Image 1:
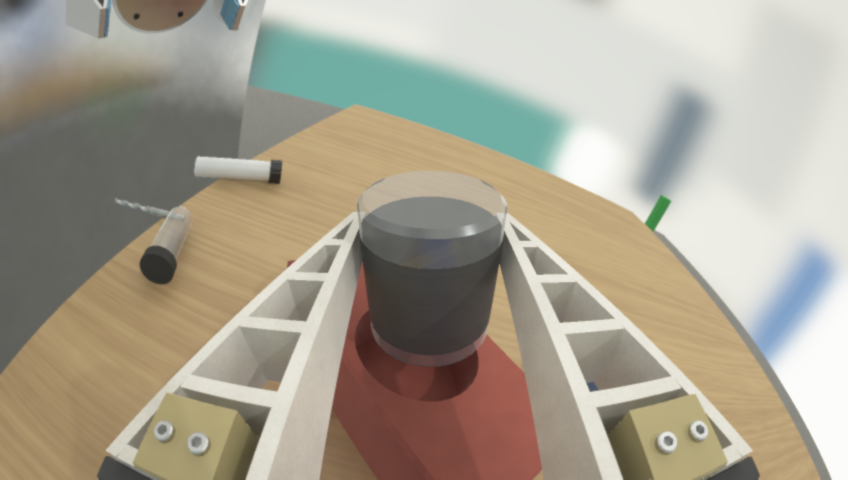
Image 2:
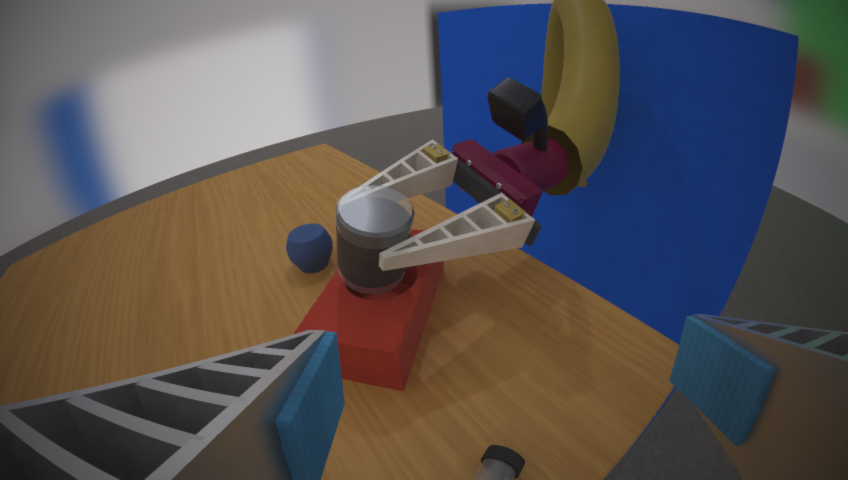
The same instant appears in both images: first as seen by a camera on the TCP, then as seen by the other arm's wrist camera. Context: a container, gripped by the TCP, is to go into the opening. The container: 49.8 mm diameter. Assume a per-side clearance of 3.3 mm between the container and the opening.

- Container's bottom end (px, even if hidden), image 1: (429, 323)
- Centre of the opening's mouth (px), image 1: (419, 345)
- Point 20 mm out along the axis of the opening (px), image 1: (434, 314)
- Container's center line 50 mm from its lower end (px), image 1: (431, 220)
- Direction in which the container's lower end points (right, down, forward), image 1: [-0.01, 0.85, 0.53]
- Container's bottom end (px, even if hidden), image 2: (371, 268)
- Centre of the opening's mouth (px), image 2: (380, 275)
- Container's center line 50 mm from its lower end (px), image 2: (374, 218)
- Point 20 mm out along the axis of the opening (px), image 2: (377, 253)
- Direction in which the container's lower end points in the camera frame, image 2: [-0.15, 0.70, 0.70]
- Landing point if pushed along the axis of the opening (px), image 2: (372, 277)
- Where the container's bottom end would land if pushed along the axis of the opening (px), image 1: (423, 336)
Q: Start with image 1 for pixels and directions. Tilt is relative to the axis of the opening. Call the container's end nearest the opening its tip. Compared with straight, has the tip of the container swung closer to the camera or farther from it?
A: farther
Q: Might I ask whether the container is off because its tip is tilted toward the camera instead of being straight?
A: No
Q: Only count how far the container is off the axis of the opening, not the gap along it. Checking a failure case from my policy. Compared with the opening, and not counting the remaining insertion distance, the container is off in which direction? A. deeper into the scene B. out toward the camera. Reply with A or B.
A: A
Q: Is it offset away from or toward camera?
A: Away
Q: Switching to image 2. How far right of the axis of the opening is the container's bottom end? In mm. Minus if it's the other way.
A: -6.1
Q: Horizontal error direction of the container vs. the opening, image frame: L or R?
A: L
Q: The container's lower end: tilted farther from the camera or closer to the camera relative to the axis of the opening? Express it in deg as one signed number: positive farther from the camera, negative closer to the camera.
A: 16
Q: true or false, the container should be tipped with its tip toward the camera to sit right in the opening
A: true
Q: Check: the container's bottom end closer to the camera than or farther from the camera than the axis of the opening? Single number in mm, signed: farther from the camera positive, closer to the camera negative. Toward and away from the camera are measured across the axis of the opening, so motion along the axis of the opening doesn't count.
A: -1.1
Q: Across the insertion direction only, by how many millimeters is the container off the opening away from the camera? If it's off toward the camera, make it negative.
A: -1.1 mm
